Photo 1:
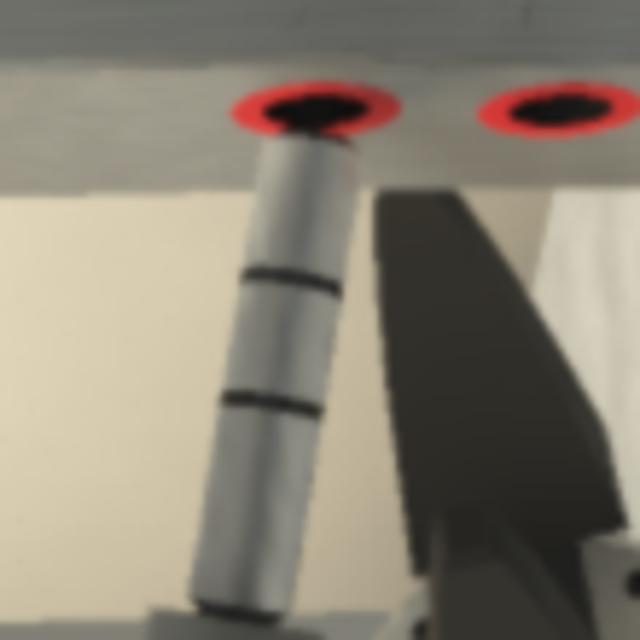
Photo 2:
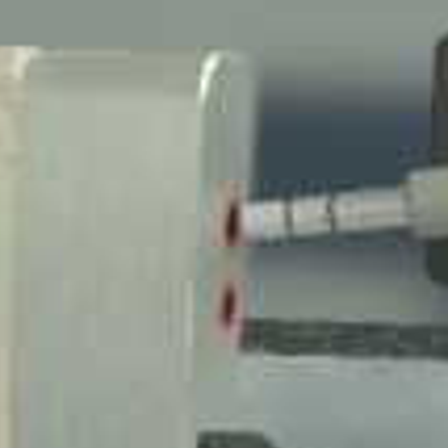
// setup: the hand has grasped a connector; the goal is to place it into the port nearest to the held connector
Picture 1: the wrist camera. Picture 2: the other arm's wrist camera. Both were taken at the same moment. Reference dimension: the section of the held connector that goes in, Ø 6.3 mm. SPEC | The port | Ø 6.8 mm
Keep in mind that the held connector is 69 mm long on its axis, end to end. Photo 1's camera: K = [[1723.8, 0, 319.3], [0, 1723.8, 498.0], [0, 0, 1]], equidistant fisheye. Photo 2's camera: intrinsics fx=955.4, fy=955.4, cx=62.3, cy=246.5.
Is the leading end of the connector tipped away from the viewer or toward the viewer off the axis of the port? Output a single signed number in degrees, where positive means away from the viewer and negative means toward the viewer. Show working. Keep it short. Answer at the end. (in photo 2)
If it were straight, the connector would be seen about 73° from end-on
It's seen about 68° from end-on
Its rear end leans 73 - 68 = 5° toward the viewer, so its leading end points away from the viewer
=> 5

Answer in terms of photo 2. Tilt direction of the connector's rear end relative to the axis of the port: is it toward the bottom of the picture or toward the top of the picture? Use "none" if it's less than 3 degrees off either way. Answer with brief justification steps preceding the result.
Leading end at (242, 223)
30 mm back along its center line: (416, 204)
If it were straight, that would be at (418, 238)
The difference has a component of 33.4 px toward the top of the picture
At about 6.15 px/mm, that's 33.4 / 6.15 = 5.4 mm
Its rear end leans asin(5.4 / 30) = 10° that way, so its leading end points toward the bottom of the picture
=> Up

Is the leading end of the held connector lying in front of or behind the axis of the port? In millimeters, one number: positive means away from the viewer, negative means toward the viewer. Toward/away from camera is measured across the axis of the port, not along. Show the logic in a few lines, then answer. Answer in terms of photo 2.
Photo 2: leading end at (242, 223), port at (232, 222)
Photo 1: leading end at (316, 137), port at (316, 110)
Let g be the gap along the axis, d the offset away from photo 2's camera, and s the offset downward in photo 2
s ≈ -0.1 mm
In photo 2 it looks 1.6 mm out along the axis: 0.95 g + 0.31 d = 1.6
In photo 1 it looks 1.7 mm out along the axis: 0.95 g - 0.31 d + 0.06 s = 1.7
Solving: g = 1.7 mm, d = -0.2 mm
=> -0.2
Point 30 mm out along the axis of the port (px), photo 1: (334, 597)
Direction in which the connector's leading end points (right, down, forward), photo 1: [0.16, -0.99, 0.05]
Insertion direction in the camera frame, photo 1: [-0.04, -0.99, 0.10]
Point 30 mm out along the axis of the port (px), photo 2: (407, 238)
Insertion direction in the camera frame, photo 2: [-0.88, -0.10, 0.47]
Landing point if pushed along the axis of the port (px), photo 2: (232, 222)
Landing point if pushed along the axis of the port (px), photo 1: (315, 111)

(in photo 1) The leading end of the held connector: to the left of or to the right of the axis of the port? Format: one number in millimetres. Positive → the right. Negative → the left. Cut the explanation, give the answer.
-0.1

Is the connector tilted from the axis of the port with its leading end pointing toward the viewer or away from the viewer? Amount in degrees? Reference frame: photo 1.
3 degrees toward

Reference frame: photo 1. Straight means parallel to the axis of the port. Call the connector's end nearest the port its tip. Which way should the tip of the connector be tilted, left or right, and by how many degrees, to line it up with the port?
Left, 11 degrees

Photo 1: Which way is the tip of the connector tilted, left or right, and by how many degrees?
Right, 11 degrees
